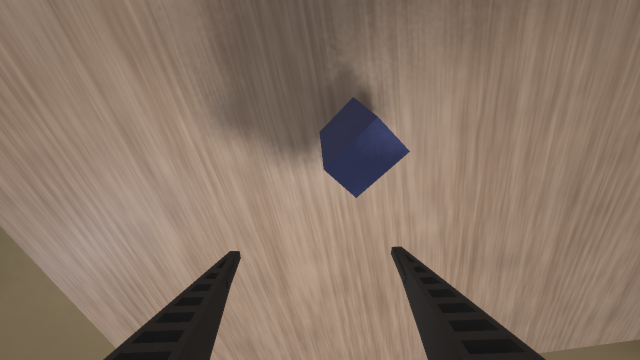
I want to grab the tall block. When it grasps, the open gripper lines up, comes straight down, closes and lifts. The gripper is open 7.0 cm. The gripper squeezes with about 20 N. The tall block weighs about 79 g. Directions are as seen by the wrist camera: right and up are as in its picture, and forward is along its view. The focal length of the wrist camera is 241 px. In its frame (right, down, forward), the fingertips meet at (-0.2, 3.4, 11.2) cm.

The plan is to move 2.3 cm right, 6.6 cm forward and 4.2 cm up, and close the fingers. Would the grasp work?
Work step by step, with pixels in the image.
Open fingertips: (301, 169) and (396, 167)
Their height above the table: 4.2 cm
Way in: clear.
The fingers overlap it by 4.0 cm from their tips.
They meet a corner or a slope.
That's too steep for friction to hold.
Answer: No.

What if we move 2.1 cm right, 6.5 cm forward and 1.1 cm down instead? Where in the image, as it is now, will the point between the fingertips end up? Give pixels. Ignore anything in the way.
(346, 240)

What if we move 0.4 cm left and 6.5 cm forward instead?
(311, 225)

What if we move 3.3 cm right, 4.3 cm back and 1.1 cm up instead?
(429, 257)

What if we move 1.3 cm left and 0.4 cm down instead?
(288, 261)

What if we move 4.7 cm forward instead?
(317, 231)

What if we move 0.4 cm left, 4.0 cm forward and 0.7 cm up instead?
(311, 221)

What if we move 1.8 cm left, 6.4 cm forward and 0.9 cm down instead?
(293, 238)

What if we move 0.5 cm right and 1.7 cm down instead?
(327, 288)
